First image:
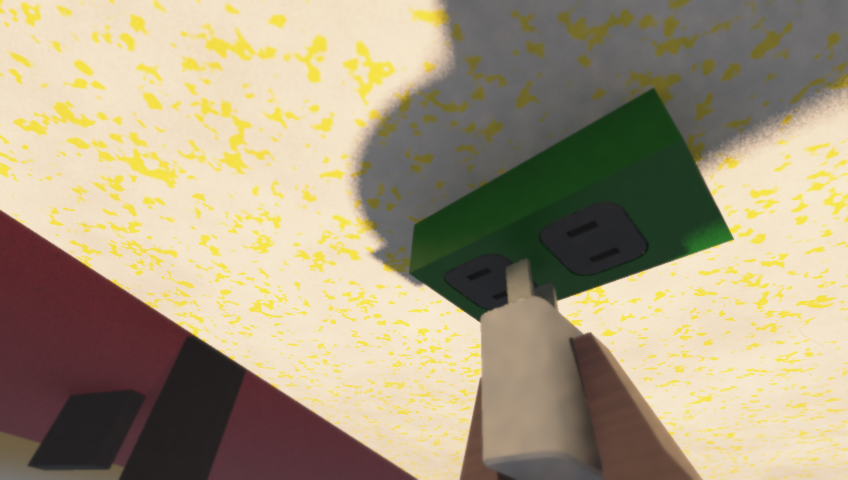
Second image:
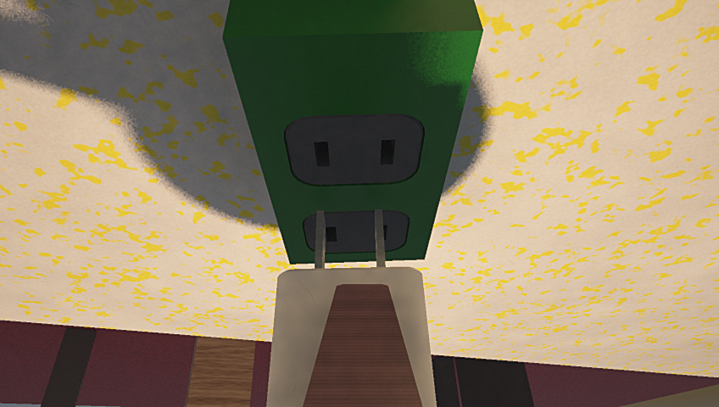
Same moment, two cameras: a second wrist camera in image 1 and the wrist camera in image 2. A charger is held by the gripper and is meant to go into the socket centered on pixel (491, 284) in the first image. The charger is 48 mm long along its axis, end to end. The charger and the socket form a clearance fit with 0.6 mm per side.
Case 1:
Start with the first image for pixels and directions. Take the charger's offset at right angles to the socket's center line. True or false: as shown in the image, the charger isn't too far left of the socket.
True
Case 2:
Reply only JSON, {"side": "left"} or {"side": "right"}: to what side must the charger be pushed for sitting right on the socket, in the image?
{"side": "left"}
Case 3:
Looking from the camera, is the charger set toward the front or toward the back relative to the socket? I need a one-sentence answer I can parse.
It is set toward the front.
